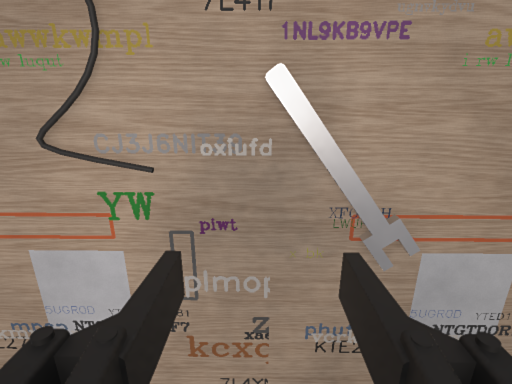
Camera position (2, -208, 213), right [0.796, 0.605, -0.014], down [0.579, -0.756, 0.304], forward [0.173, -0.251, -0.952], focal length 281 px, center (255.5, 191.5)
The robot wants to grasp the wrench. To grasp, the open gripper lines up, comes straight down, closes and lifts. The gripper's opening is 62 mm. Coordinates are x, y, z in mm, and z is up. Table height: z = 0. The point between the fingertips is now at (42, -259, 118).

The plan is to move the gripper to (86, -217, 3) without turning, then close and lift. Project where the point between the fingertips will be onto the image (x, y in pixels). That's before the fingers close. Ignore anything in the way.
(339, 181)

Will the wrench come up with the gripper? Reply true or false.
true
